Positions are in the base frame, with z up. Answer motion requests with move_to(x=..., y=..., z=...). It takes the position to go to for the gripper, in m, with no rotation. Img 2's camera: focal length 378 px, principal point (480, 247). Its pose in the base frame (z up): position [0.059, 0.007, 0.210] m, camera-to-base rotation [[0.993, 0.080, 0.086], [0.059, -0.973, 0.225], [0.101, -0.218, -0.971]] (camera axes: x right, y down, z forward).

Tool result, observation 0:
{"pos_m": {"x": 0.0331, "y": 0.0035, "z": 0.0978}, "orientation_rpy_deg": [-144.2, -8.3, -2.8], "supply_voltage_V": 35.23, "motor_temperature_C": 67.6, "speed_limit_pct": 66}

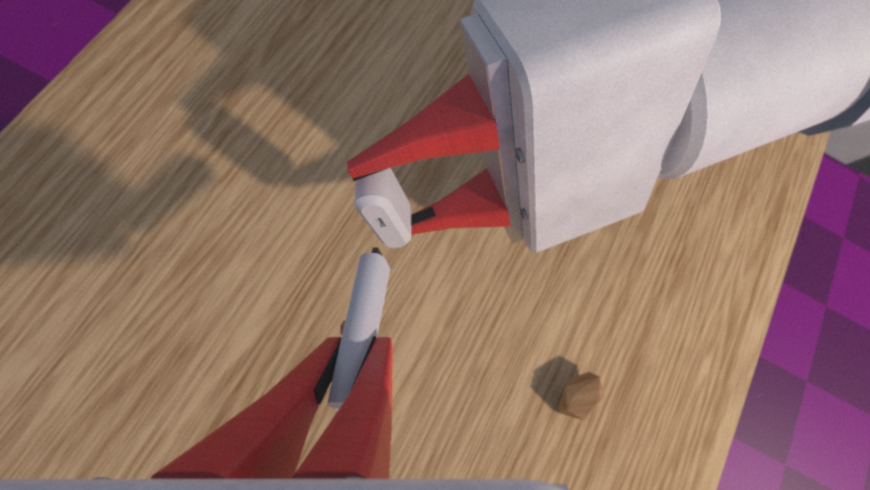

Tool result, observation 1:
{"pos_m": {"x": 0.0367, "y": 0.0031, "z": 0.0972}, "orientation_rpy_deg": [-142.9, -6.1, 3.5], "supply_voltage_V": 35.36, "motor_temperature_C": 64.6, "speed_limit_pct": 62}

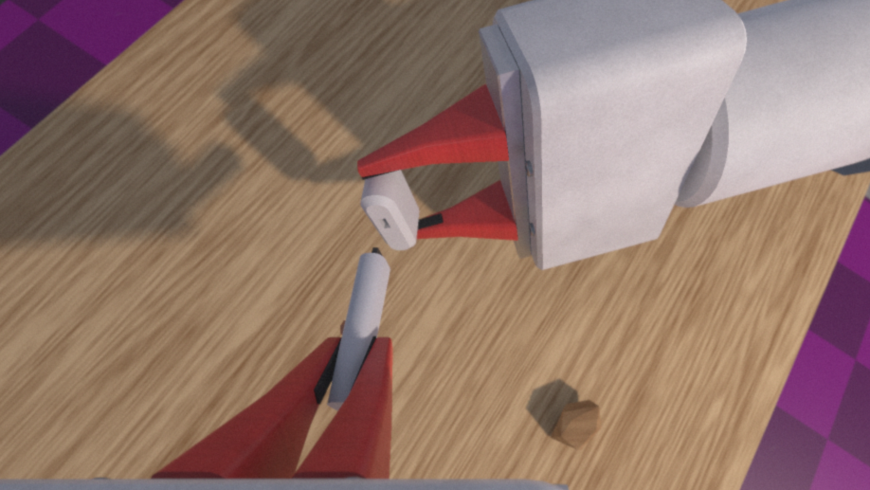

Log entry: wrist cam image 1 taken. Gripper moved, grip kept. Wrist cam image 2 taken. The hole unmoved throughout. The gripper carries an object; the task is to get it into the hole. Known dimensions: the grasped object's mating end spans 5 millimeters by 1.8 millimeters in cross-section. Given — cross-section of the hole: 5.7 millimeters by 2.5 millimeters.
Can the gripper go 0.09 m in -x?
move_to(x=-0.0533, y=0.0031, z=0.0972)
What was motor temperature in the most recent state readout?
64.6 C
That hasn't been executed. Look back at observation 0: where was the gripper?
{"x": 0.0331, "y": 0.0035, "z": 0.0978}
